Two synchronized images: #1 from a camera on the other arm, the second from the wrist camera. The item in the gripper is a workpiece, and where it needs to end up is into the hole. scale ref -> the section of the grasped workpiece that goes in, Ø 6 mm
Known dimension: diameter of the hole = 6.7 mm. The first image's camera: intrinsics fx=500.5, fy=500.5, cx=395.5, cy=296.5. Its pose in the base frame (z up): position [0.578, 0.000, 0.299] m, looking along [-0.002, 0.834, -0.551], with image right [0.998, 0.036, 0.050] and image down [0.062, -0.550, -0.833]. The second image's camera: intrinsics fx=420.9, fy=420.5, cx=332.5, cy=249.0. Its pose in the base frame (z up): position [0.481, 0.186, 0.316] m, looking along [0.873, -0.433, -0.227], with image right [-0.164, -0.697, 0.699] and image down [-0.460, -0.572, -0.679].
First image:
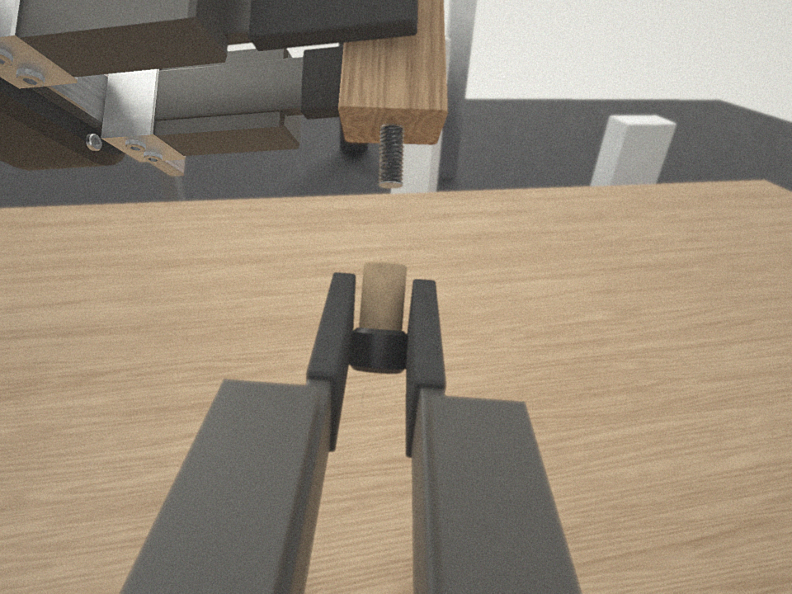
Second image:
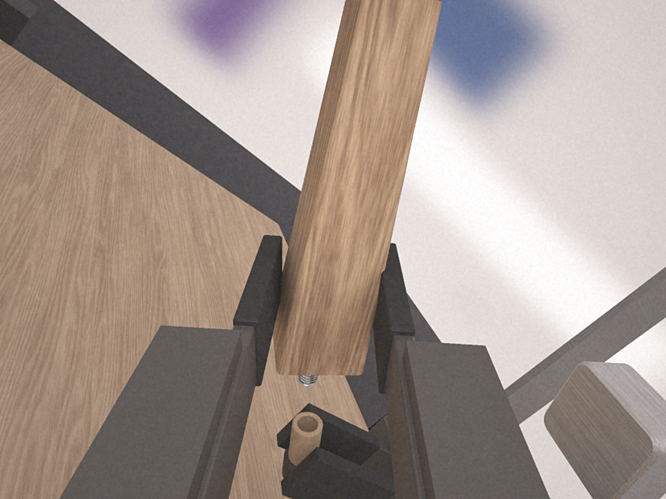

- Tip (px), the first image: (390, 186)
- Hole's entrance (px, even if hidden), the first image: (385, 264)
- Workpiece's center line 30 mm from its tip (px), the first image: (394, 60)
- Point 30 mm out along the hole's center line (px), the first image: (395, 137)
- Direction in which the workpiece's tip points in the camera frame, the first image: [-0.03, 1.00, -0.02]
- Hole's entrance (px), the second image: (307, 423)
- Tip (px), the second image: (307, 379)
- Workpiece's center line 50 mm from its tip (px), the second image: (339, 233)
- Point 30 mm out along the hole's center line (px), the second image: (318, 349)
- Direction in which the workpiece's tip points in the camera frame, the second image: [-0.19, 0.87, 0.46]
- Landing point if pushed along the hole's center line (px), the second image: (300, 424)
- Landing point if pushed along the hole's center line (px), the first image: (384, 265)
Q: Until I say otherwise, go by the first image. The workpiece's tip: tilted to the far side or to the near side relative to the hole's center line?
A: Far side
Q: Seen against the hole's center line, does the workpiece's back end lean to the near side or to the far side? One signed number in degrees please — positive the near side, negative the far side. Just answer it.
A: 2.8
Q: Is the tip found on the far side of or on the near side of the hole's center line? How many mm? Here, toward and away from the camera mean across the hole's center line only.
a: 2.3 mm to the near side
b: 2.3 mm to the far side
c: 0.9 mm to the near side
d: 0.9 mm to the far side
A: b
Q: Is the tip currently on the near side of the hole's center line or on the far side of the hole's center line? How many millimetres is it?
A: Far side, 2.3 mm
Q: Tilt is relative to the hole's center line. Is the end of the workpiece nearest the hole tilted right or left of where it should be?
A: right
